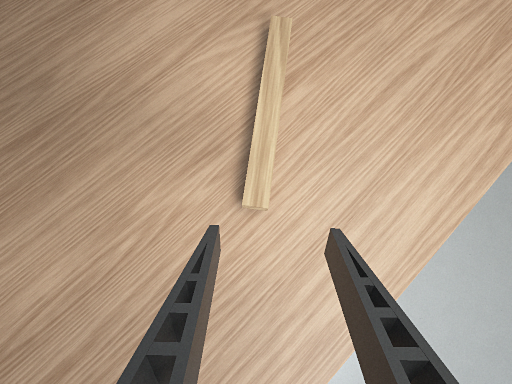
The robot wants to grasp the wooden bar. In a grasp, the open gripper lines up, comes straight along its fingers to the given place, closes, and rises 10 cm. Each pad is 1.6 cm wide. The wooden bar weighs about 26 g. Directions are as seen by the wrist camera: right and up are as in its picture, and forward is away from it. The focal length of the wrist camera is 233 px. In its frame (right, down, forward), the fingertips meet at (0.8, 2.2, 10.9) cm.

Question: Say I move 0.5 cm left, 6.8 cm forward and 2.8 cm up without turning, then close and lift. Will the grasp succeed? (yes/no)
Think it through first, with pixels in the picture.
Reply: Open fingertips: (227, 183) and (293, 185)
Their height above the table: 1.1 cm
Way in: clear.
The fingers overlap it by 0.9 cm from their tips.
Width at the pads: 2.0 cm
Once gripped, the pads press on it about 5° from head-on.
Weight: about 26 g
Center of mass: (269, 105)
The pads can hold that.
Answer: yes

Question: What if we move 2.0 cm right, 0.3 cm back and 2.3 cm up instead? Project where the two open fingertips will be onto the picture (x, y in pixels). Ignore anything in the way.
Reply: (262, 188) and (372, 192)

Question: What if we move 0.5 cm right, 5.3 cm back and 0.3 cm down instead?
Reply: (204, 296) and (412, 300)
